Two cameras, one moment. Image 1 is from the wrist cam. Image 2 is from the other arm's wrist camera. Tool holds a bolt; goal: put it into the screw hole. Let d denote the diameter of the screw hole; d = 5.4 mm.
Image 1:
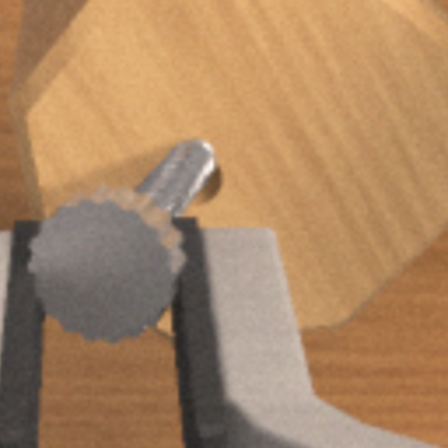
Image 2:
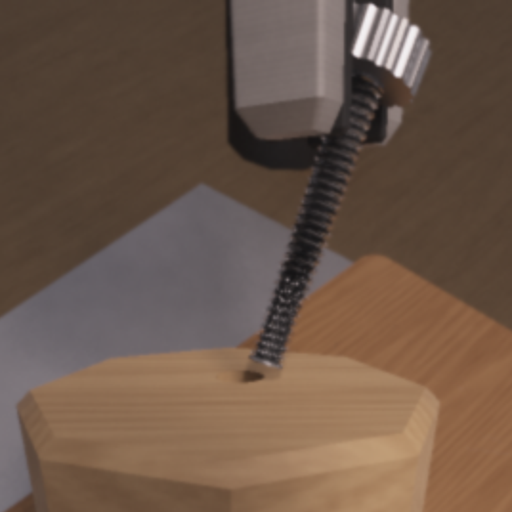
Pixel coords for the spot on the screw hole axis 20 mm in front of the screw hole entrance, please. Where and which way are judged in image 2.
(239, 155)
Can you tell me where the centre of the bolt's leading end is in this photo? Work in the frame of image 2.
(264, 364)
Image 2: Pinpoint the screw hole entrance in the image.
(240, 376)
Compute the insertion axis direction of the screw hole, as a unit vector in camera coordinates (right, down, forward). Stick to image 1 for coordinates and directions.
[-0.03, -0.49, 0.87]
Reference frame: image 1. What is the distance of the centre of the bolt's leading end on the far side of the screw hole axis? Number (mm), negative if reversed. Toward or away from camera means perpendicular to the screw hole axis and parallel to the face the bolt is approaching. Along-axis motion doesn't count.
-2.9
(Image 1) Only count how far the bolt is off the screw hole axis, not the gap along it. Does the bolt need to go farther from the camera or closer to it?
Farther from the camera, by 2.9 mm.
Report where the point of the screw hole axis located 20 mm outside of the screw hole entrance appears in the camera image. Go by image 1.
(213, 312)
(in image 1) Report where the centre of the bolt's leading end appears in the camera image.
(194, 159)
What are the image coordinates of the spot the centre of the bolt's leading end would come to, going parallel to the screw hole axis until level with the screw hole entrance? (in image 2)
(264, 379)
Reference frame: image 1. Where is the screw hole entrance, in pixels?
(192, 180)
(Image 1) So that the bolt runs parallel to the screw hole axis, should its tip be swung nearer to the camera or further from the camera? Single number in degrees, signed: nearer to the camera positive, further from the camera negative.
16
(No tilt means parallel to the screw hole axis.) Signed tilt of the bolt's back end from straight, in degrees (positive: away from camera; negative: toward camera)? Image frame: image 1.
-16°
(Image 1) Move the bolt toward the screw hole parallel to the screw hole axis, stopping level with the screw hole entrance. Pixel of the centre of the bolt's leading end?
(192, 151)
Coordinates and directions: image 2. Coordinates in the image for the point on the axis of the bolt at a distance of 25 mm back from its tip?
(360, 92)
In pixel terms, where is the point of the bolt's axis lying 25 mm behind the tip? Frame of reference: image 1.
(118, 250)
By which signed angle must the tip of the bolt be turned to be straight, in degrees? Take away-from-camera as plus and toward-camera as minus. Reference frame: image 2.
+9°
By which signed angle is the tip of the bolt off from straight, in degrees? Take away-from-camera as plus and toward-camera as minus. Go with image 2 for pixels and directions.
-9°
